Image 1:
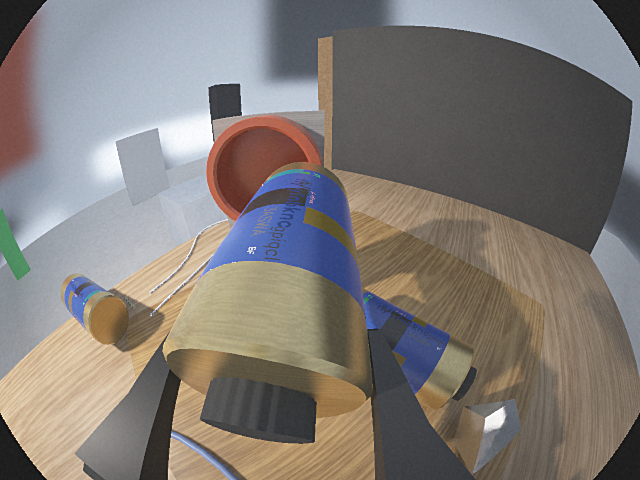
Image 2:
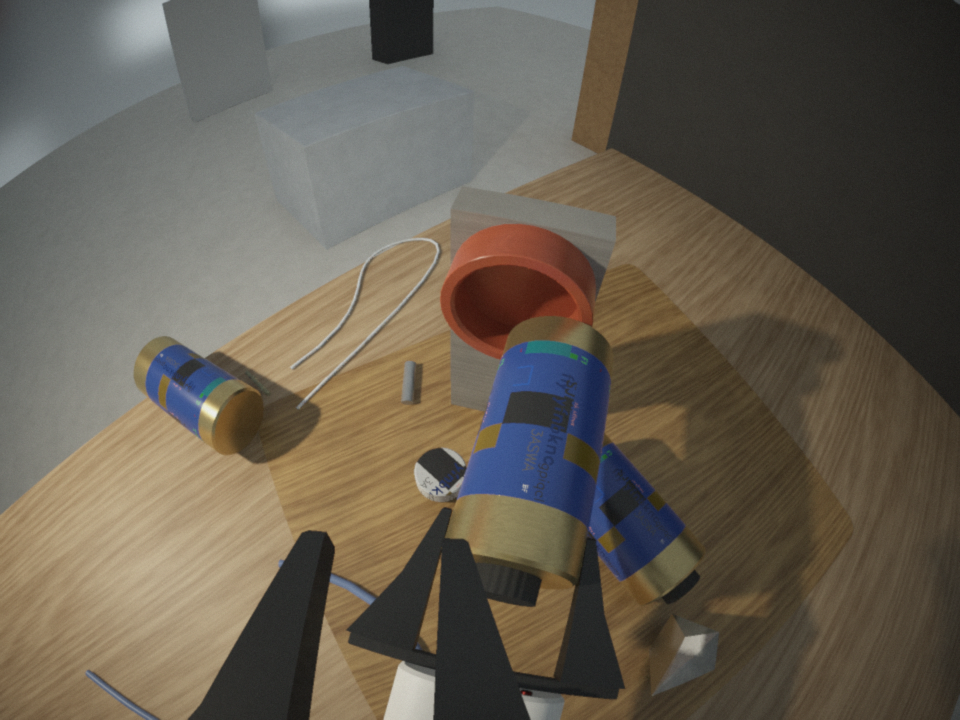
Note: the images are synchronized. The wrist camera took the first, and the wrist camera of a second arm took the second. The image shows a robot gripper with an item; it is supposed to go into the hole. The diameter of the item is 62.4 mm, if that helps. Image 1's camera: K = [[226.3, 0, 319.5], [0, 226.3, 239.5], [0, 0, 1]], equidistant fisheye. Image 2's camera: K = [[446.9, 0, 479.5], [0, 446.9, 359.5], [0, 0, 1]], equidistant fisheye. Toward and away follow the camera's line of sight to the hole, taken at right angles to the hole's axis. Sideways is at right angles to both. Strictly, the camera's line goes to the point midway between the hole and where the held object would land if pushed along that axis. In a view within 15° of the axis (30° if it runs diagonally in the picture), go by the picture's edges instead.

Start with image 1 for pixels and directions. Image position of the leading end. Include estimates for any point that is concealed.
(303, 204)
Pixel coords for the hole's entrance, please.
(261, 178)
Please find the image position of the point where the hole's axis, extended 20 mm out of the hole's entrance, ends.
(253, 188)
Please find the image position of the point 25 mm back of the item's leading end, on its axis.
(299, 221)
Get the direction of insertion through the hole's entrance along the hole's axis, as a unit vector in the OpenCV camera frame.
[0.00, -0.55, 0.83]
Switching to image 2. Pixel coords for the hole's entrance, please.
(514, 316)
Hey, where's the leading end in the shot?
(560, 351)
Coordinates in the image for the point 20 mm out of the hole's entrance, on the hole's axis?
(507, 344)
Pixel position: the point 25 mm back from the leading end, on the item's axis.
(552, 386)
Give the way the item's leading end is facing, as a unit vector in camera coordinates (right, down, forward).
[0.27, -0.78, 0.57]
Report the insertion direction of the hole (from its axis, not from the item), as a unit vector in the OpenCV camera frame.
[0.23, -0.78, 0.58]
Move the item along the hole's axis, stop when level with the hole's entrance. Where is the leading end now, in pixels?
(560, 349)
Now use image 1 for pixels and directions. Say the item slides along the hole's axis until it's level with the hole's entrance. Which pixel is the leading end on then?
(303, 203)
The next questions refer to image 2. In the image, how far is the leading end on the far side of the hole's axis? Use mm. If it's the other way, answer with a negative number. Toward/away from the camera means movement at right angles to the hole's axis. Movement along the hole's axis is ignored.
20.5
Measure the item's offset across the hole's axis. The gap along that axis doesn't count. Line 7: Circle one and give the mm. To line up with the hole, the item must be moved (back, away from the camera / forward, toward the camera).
Forward, toward the camera, 20.5 mm
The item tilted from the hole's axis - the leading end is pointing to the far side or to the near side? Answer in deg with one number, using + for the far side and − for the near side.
0
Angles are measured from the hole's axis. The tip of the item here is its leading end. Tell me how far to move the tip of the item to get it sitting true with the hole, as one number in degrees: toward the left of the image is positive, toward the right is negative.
2°
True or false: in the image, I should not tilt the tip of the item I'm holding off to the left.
False
